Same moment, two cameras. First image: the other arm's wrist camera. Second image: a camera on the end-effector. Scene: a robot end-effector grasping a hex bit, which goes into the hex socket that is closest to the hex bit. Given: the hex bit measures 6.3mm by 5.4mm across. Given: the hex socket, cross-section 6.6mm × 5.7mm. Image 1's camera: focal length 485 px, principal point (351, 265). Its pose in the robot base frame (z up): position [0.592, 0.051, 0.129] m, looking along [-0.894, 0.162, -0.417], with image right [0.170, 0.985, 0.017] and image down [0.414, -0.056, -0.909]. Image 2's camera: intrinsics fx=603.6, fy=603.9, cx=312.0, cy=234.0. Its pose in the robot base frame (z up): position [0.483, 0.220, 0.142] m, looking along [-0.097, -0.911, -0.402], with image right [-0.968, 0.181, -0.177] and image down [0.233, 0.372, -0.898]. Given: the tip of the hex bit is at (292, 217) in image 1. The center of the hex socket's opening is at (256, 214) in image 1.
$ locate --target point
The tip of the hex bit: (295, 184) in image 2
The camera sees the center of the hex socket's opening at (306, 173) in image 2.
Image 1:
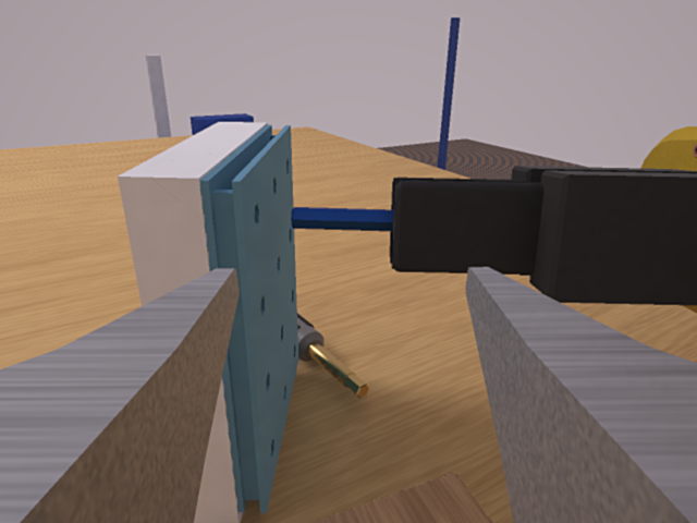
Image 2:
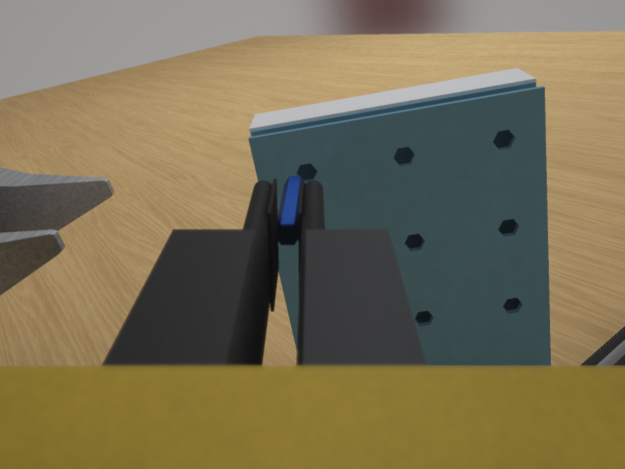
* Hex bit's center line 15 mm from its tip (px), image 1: (348, 219)
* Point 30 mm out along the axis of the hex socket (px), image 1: (365, 217)
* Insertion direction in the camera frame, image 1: [-1.00, -0.03, 0.02]
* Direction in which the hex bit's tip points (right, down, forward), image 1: [-1.00, -0.03, 0.03]
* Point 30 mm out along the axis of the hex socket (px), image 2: (304, 210)
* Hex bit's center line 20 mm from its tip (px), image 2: (291, 210)
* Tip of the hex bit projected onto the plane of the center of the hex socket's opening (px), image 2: (296, 173)
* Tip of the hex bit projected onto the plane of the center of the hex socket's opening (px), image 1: (254, 216)
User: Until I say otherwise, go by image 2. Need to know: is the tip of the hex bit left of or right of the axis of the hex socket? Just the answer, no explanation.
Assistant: Left
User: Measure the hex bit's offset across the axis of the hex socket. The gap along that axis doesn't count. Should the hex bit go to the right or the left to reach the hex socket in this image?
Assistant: The right
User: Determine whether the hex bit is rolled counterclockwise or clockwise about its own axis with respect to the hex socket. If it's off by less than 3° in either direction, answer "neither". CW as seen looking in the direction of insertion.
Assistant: Clockwise
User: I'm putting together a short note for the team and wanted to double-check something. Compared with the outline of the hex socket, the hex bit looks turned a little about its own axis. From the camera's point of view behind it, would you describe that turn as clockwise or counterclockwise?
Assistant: Clockwise
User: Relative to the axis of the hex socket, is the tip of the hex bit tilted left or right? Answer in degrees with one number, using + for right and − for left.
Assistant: 0.8
